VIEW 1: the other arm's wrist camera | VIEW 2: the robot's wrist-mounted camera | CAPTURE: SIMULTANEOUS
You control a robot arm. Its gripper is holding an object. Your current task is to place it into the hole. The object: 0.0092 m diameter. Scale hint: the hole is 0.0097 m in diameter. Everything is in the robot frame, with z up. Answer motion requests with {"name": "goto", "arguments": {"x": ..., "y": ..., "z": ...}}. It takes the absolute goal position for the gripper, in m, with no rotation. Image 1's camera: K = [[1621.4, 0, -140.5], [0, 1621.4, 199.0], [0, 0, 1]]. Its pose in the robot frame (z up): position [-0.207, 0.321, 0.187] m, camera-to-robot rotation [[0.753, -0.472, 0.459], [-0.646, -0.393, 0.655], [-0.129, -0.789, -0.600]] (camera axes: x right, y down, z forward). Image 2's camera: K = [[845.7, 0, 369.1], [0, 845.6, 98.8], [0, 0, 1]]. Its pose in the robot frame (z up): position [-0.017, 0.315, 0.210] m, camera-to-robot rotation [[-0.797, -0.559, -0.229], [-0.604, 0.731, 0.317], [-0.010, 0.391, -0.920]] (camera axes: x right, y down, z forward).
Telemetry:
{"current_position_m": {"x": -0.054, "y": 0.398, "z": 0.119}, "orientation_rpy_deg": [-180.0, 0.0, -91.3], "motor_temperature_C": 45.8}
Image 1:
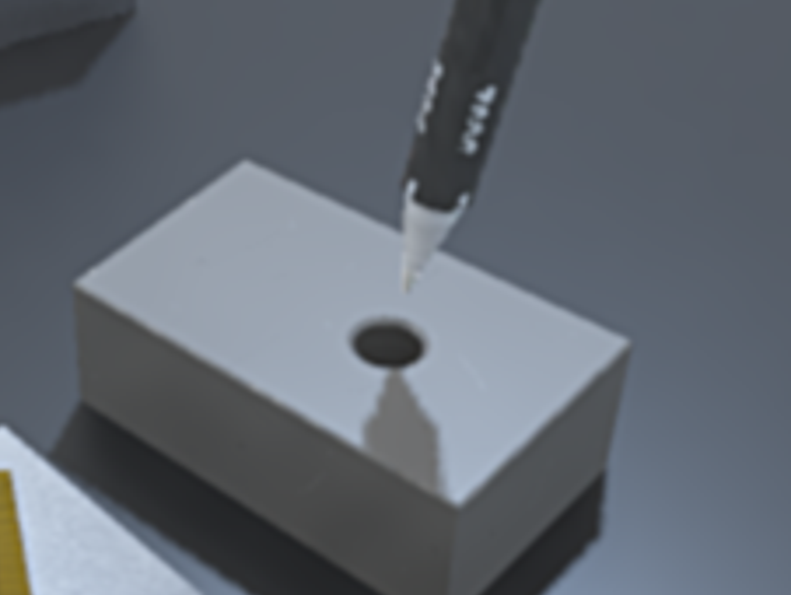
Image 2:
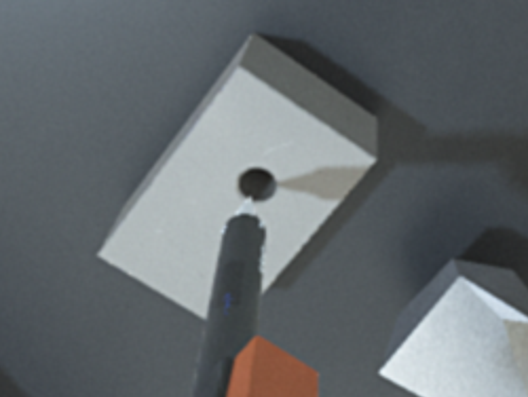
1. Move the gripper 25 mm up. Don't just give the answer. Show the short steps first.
Now at {"x": -0.054, "y": 0.398, "z": 0.119}
Move by {"x": 0.000, "y": 0.000, "z": 0.025}
x: -0.054 + 0.000 = -0.054
y: 0.398 + 0.000 = 0.398
z: 0.119 + 0.025 = 0.144
Answer: {"name": "goto", "arguments": {"x": -0.054, "y": 0.398, "z": 0.144}}

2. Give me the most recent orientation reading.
[-180.0, 0.0, -91.3]

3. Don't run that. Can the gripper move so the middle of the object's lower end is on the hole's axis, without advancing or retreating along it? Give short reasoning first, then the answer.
Now at {"x": -0.054, "y": 0.398, "z": 0.119}
Move by {"x": -0.002, "y": 0.001, "z": 0.000}
x: -0.054 - 0.002 = -0.056
y: 0.398 + 0.001 = 0.399
z: 0.119 + 0.000 = 0.119
Answer: {"name": "goto", "arguments": {"x": -0.056, "y": 0.399, "z": 0.119}}
